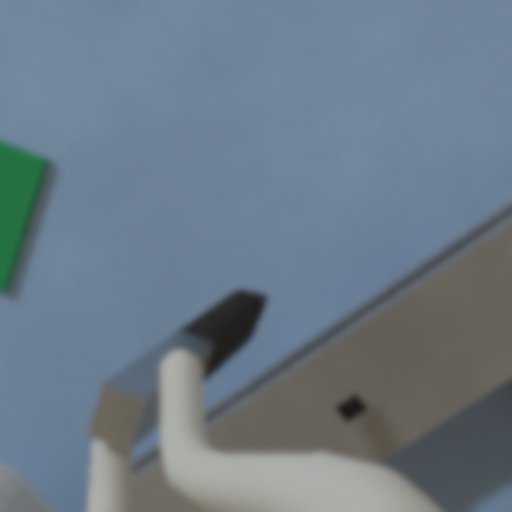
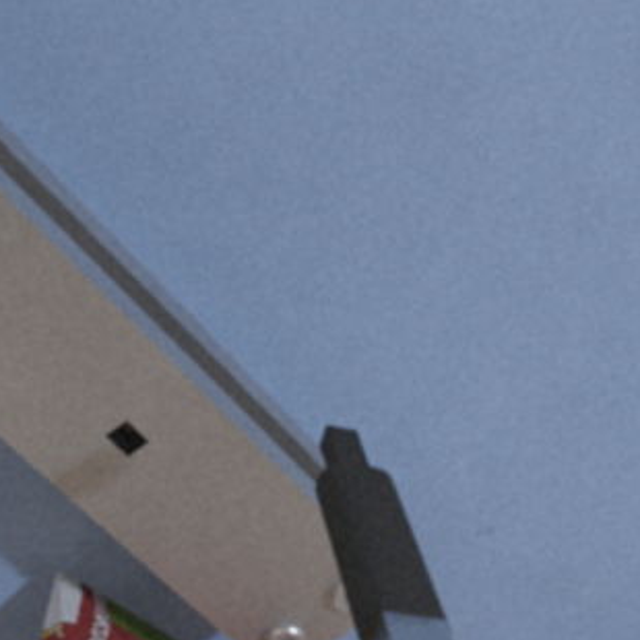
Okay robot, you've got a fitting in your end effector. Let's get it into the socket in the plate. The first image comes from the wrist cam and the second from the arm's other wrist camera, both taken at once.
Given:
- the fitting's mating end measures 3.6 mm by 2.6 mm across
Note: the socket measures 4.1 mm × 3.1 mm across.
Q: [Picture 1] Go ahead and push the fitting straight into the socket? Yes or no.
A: No. Tilt the fitting's rear end 7 deg right and 3 deg down in the image, pivoting on its tip. Roll it 35 deg clockwise, as seen from its rear end. Move the fitting 0.015 m right and 0.023 m down in the image. Then slide it straight in.

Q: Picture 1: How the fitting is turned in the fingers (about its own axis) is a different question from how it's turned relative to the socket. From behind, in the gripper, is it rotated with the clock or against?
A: against

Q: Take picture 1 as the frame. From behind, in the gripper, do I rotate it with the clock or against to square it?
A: with
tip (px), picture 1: (256, 304)
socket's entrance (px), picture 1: (351, 408)
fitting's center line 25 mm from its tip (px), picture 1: (217, 335)
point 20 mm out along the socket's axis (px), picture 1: (349, 446)
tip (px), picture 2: (337, 437)
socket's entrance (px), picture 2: (127, 438)
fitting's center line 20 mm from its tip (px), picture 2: (368, 526)
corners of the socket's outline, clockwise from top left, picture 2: (105, 435), (126, 421), (148, 441), (127, 456)
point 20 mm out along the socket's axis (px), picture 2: (124, 538)
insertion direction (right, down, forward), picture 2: [-0.28, -0.41, 0.87]
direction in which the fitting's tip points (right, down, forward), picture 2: [-0.34, -0.30, 0.89]
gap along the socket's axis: 0.024 m
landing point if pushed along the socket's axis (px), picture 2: (318, 328)
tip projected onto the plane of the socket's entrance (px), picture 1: (269, 272)

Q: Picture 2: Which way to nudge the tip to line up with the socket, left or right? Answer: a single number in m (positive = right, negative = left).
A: -0.024

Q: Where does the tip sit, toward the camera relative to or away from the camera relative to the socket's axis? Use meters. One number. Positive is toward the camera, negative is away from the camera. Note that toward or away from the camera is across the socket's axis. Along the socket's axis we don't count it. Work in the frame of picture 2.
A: 0.013

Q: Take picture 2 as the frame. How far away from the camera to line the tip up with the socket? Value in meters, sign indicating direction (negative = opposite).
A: 0.013
